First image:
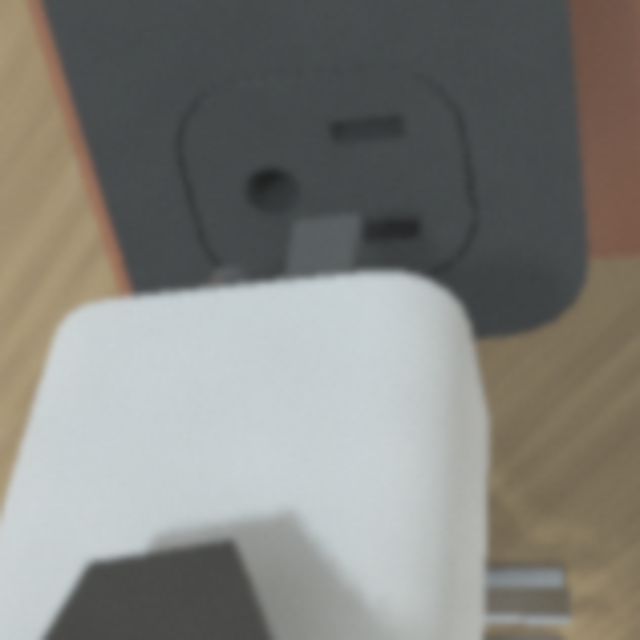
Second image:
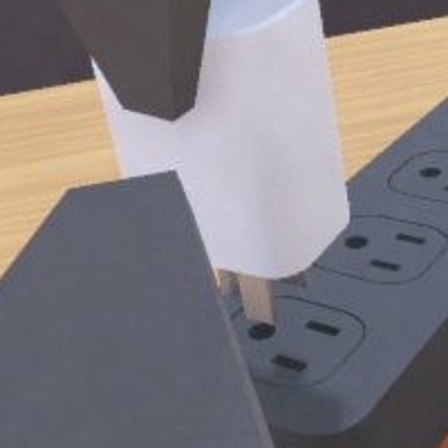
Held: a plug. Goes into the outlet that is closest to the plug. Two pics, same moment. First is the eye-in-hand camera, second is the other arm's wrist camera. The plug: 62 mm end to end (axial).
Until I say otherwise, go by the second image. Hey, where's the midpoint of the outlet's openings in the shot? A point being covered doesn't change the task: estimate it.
[285, 338]
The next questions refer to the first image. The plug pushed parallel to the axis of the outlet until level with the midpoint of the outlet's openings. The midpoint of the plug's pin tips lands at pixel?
[300, 210]
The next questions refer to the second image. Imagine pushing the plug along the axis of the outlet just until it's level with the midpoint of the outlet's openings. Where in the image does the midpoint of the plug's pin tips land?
[264, 341]
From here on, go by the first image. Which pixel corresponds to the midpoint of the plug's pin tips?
[291, 274]
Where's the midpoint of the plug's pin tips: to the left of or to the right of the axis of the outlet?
left
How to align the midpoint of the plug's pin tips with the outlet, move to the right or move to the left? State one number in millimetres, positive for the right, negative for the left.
2.4
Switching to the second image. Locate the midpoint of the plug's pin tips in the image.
[257, 297]
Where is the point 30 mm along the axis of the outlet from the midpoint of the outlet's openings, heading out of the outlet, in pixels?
[268, 209]
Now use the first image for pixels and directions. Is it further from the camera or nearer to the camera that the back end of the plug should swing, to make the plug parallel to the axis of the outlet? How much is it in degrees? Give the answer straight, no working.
nearer, 3 deg
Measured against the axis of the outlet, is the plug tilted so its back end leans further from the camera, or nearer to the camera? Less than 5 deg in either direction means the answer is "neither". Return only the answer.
neither
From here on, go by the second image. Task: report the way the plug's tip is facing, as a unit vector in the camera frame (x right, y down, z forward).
[0.15, 0.88, 0.45]
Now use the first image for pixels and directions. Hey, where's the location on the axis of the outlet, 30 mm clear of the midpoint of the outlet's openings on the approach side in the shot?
[303, 382]
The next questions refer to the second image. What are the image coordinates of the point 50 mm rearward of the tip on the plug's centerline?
[210, 64]
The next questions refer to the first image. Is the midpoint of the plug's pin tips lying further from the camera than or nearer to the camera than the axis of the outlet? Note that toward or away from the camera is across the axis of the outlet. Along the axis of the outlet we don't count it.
further
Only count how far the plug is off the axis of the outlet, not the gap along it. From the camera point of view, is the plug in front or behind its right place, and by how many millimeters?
Behind, 3.6 mm
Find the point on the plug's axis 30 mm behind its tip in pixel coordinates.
[254, 509]
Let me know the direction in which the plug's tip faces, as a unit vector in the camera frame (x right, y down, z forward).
[0.08, -0.72, 0.69]
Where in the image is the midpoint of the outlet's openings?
[328, 186]
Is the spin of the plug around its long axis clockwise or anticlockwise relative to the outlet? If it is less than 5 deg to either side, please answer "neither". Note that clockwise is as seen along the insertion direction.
neither
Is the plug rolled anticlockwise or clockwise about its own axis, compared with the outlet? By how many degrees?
anticlockwise, 2 deg
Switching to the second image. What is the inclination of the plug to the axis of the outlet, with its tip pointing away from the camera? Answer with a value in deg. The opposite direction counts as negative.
1
